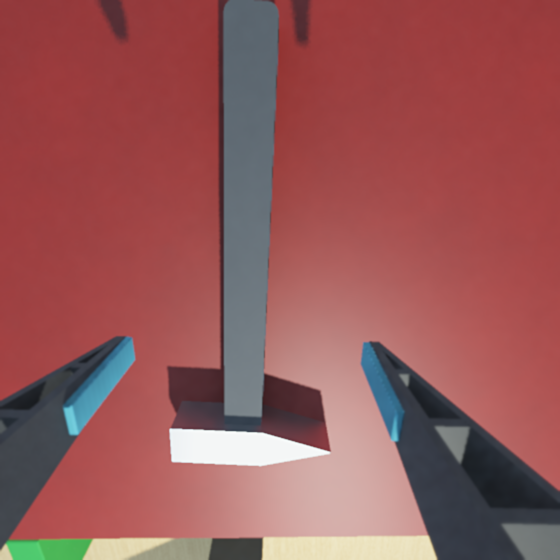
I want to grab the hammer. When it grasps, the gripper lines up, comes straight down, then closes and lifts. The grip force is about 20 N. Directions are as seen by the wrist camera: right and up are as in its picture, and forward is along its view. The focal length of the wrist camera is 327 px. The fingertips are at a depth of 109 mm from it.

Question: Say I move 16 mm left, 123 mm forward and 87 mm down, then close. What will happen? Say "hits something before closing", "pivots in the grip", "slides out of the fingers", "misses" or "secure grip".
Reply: hits something before closing

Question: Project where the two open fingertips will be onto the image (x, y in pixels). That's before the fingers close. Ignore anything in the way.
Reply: (188, 434) and (295, 436)

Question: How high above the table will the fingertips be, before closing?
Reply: 8 mm
